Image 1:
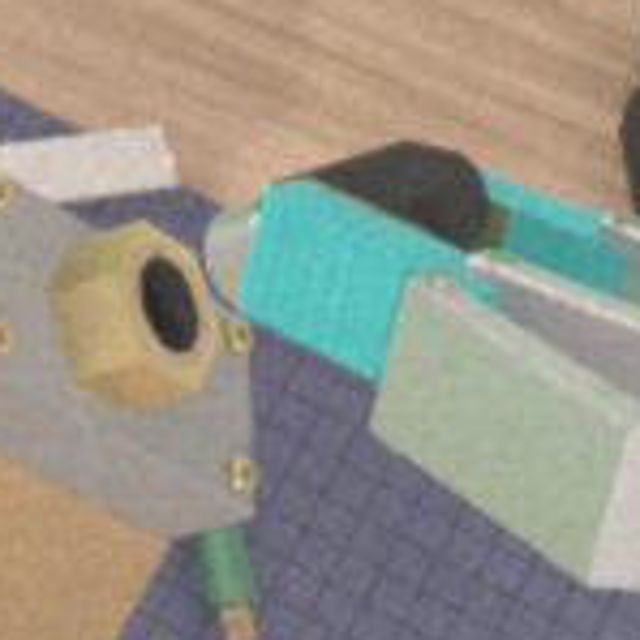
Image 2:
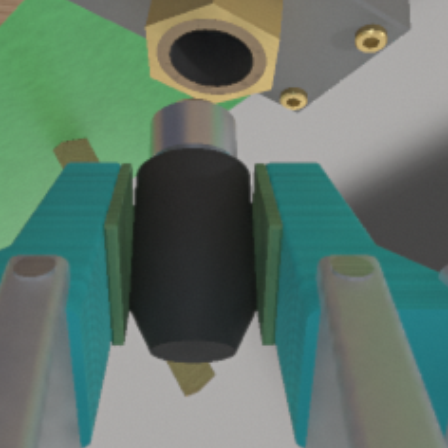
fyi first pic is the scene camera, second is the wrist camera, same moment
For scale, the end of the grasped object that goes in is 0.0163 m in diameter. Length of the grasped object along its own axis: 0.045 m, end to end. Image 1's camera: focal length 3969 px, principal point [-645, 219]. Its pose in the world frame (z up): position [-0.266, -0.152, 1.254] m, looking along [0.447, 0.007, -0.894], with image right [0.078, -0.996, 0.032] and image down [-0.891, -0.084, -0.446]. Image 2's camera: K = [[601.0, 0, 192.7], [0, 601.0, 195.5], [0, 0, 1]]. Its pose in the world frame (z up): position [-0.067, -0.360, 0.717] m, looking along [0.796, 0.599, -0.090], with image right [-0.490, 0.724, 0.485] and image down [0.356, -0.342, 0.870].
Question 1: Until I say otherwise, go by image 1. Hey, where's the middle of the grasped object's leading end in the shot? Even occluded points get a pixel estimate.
[228, 263]
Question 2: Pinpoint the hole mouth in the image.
[169, 305]
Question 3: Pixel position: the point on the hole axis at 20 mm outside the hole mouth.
[275, 272]
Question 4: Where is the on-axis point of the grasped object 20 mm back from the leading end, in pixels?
[329, 233]
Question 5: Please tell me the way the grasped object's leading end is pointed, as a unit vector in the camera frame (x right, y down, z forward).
[-0.61, 0.24, 0.76]
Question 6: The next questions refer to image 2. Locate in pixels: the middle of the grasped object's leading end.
[193, 116]
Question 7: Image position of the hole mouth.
[211, 59]
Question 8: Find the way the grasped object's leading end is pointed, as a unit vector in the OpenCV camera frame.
[0.00, -0.87, 0.49]
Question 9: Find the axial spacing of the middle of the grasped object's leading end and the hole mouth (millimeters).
11.4 mm
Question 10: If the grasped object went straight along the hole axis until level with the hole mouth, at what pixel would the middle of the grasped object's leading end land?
[200, 70]
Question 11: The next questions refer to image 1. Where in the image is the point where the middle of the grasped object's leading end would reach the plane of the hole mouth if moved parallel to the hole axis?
[168, 282]
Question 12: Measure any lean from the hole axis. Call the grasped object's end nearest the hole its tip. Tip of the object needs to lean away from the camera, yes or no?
No
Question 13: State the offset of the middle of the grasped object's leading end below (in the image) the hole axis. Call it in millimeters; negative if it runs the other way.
-3.5
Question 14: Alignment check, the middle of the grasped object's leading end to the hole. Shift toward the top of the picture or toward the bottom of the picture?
down
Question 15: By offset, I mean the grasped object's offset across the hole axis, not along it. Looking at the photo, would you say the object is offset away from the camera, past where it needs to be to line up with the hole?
Yes
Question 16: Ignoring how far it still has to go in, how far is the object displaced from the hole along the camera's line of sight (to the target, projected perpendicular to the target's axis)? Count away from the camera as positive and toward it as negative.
+2.0 mm
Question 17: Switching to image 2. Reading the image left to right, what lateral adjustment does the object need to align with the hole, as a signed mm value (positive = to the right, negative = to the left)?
+1.7 mm
